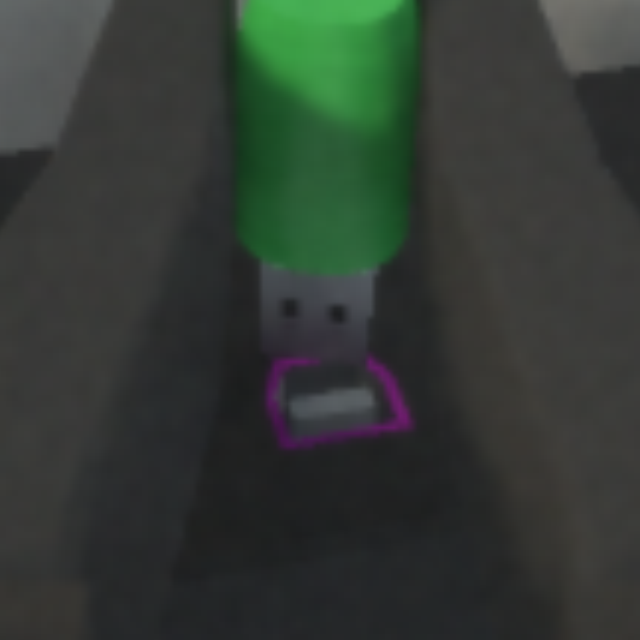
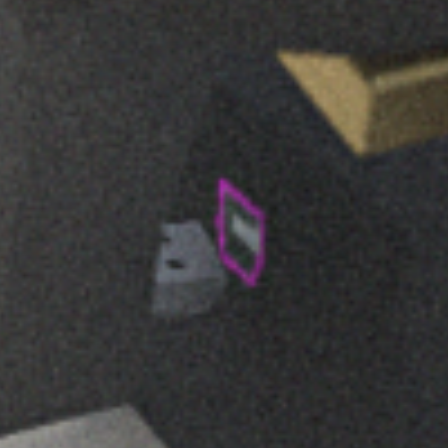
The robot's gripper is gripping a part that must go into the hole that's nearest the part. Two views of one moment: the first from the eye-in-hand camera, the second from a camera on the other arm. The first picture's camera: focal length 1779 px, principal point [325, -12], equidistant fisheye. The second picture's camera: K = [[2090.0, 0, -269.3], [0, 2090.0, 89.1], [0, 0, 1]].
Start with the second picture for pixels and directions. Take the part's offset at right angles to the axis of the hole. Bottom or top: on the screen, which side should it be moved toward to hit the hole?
top
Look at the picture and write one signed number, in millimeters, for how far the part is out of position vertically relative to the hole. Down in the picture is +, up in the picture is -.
+3.2 mm
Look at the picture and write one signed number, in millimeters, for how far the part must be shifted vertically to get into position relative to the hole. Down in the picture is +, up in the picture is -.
-3.2 mm
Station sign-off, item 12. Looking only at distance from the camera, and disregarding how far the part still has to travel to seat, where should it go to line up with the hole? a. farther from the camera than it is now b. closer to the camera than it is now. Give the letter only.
b
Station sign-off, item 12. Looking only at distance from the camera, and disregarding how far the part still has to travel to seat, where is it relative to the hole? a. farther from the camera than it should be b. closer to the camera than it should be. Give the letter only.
a
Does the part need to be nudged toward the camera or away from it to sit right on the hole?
Toward it
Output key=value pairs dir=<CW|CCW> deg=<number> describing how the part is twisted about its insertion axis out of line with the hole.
dir=CW deg=21
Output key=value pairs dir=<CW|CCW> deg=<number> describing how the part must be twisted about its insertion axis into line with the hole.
dir=CCW deg=21
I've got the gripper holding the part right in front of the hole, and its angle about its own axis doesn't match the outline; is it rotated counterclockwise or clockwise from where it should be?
It's rotated 21° clockwise from where it should be.
